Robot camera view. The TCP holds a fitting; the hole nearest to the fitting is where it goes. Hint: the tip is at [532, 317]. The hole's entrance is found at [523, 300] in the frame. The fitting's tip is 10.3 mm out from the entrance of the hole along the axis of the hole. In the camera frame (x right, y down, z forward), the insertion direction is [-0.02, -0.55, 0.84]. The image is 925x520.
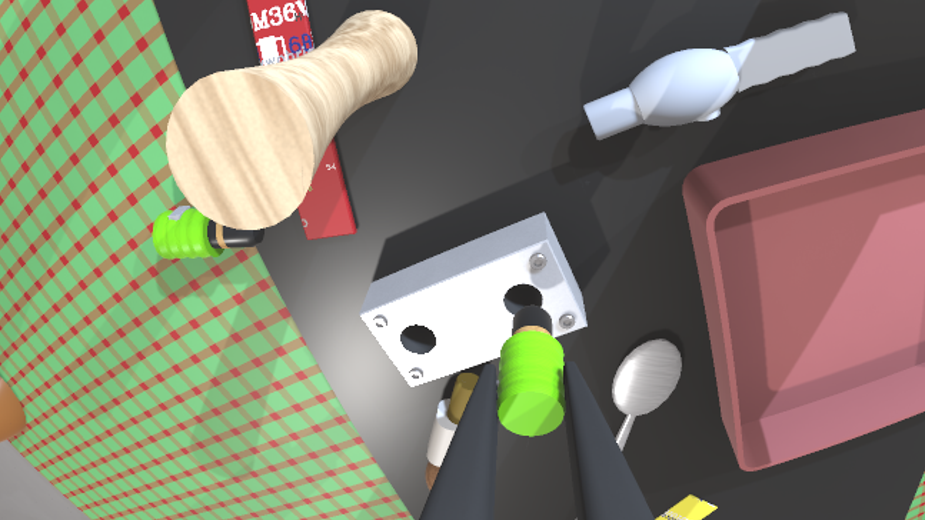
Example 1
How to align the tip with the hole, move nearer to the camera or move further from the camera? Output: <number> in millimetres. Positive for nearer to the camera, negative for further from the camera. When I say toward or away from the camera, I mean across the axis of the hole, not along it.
-0.2

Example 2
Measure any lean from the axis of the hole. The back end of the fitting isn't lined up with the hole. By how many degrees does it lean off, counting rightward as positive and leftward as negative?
-2.0°

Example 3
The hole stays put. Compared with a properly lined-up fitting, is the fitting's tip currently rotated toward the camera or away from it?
The tip is rotated 2.2° toward the camera.

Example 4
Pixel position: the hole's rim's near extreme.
[522, 283]

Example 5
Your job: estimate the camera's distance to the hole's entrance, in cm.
18.8 cm

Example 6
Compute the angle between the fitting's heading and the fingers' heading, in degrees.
9.2

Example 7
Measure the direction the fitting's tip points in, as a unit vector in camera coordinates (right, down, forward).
[0.01, -0.58, 0.81]

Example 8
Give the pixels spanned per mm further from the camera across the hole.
2.5

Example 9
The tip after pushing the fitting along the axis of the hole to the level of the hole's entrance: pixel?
[531, 299]

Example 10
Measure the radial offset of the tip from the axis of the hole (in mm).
2.8
